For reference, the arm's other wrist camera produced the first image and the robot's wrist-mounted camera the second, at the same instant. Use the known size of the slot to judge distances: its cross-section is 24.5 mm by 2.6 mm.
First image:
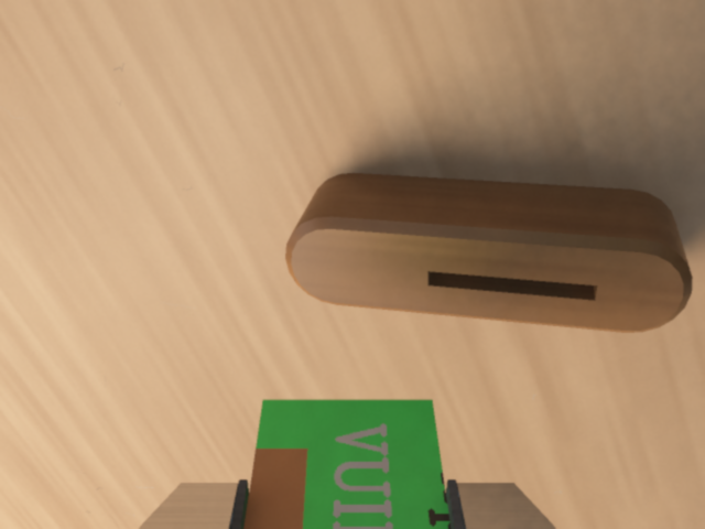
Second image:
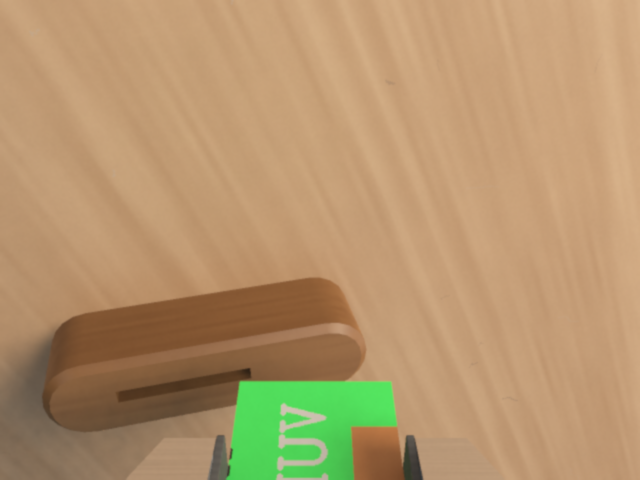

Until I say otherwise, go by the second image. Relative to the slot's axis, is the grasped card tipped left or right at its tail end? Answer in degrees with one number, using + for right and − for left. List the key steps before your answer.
Leading end at (315, 385)
10 mm back along its center line: (315, 433)
If it were straight, that would be at (330, 431)
The difference has a component of 14.8 px left
At about 6.78 px/mm, that's 14.8 / 6.78 = 2.2 mm
Its tail end leans asin(2.2 / 10) = 13° that way, so its leading end points right
=> -13
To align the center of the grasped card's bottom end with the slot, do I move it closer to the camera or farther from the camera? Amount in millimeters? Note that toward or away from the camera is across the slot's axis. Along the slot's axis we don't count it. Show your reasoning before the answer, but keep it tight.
The second image: leading end at (315, 385), slot at (185, 385)
The first image: leading end at (347, 404), slot at (510, 285)
Let g be the gap along the axis, d the offset away from the second image's camera, and s the offset to the right in the second image
s ≈ 21.7 mm
In the second image it looks 2.5 mm out along the axis: 0.67 g + 0.74 d - 0.09 s = 2.5
In the first image it looks 18.5 mm out along the axis: 0.55 g - 0.84 d + 0.02 s = 18.5
Solving: g = 17.6 mm, d = -10.0 mm
=> 10.0 mm farther
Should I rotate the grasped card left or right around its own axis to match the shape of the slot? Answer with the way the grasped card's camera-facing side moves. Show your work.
Across its leading end, its midline runs from (240, 385) to (390, 385)
Matched to the slot, that would run from (240, 387) to (390, 383)
So it's rolled about 2° right
=> left
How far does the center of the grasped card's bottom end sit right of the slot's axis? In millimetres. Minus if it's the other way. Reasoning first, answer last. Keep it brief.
Leading end at (315, 385), slot at (185, 385)
Gap along the axis ≈ 17.7 mm
Pushed straight in, it lands at (294, 319)
Its miss has a component of 119.8 px right
Scale that way ≈ 5.52 px/mm
Offset = 119.8 / 5.52 = 21.7 mm
=> 21.7
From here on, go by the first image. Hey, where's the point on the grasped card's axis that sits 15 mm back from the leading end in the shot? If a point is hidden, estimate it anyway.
(347, 486)
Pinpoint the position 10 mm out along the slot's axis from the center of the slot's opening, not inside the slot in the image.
(507, 325)
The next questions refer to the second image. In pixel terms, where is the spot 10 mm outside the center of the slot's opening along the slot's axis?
(188, 424)
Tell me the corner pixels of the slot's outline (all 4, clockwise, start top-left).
(115, 392), (250, 367), (251, 378), (118, 402)
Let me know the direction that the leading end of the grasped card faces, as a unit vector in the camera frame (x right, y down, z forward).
[0.00, -0.52, 0.85]
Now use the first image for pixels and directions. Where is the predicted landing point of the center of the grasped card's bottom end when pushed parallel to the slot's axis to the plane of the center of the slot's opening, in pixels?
(371, 329)
